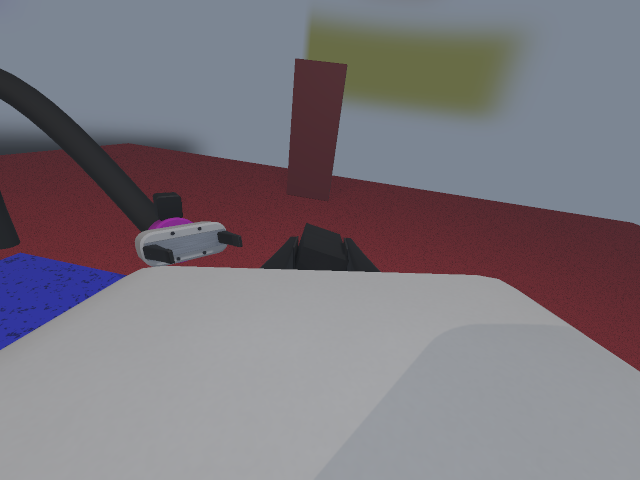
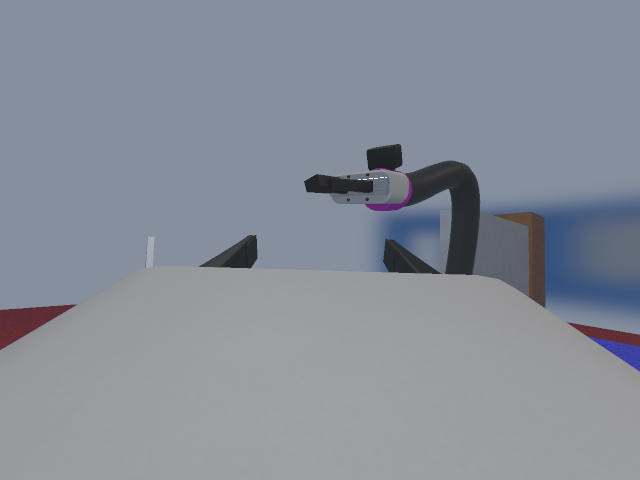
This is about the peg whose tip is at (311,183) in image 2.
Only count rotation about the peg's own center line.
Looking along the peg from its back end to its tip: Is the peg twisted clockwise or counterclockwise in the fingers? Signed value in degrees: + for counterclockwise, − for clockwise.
-18.2
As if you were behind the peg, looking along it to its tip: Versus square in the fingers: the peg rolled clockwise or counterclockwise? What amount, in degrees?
18.2° clockwise
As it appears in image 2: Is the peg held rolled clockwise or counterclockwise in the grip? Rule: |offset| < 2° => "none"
counterclockwise
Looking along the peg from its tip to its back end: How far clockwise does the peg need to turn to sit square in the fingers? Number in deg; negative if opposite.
18.2
